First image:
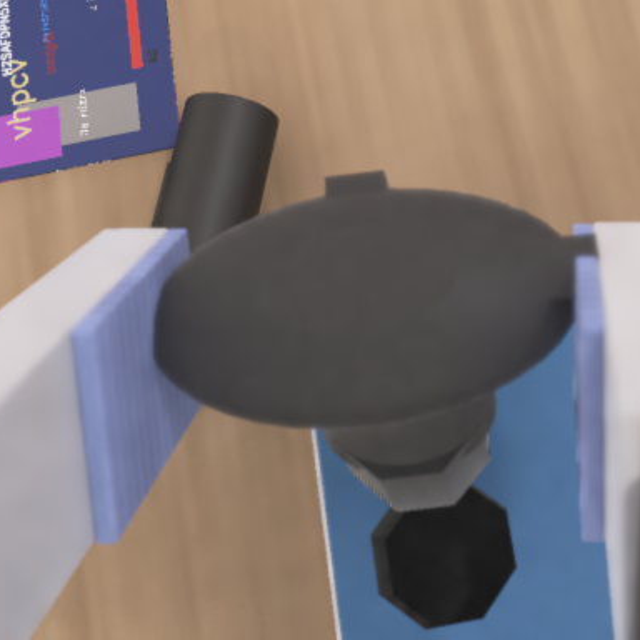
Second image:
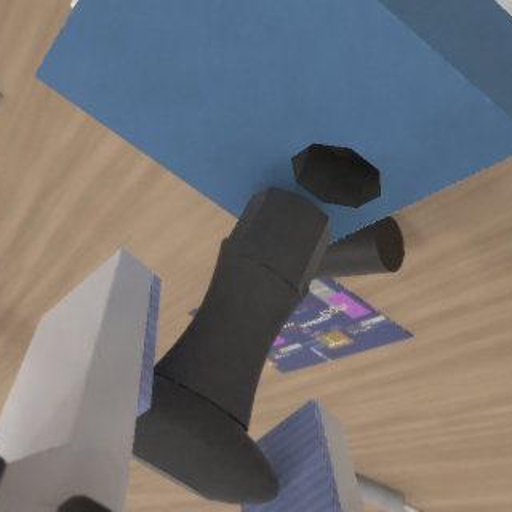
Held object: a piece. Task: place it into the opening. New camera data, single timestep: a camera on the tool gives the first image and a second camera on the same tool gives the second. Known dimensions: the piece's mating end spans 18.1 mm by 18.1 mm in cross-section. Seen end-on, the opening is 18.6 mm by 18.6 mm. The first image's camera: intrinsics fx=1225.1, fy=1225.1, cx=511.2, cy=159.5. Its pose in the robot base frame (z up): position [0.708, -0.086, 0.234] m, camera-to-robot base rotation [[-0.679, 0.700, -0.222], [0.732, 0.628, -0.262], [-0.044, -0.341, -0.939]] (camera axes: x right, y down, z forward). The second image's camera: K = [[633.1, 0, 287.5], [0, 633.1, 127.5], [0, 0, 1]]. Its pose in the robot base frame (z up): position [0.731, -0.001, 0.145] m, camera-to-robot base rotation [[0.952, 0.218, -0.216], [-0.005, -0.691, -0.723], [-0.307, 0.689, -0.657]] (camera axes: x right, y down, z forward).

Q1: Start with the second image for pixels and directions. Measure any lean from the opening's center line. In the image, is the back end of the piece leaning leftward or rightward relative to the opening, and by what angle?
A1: Leftward, 5.1°

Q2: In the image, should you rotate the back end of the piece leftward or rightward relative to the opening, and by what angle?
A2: Rightward, 5.1°

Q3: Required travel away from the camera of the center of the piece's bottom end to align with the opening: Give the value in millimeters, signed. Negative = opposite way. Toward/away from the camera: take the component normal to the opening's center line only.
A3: -13

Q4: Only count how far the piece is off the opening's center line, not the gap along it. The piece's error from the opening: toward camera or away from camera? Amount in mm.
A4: Away from camera, 13 mm.

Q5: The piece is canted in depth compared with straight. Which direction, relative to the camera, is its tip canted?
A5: Toward the camera

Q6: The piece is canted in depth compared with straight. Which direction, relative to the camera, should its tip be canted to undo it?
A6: Away from the camera
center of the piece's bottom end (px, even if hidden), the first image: (421, 442)
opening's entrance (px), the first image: (443, 551)
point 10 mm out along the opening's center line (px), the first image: (435, 547)
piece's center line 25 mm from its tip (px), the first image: (397, 382)
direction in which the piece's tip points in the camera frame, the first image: [0.05, 0.48, 0.87]
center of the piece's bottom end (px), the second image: (293, 213)
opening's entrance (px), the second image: (335, 176)
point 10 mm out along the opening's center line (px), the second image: (322, 214)
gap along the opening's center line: 3 mm
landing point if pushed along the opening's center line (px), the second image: (297, 201)
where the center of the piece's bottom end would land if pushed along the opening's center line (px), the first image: (424, 445)

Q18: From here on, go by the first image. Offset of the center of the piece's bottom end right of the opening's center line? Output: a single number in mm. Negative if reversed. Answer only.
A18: -3

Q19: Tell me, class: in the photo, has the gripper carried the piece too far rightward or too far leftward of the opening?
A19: It has carried it too far leftward.
